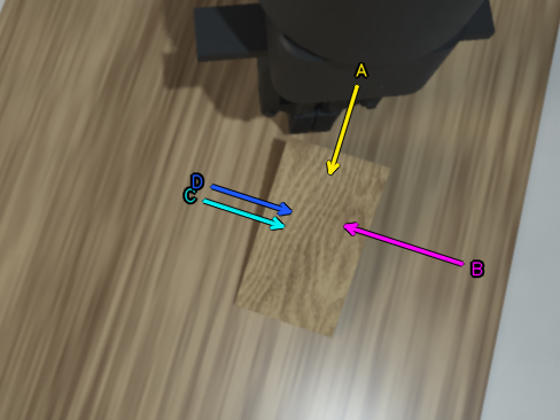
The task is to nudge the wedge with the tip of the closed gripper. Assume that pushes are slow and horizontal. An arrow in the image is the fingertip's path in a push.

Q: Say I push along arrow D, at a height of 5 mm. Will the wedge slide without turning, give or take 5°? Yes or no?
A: Yes
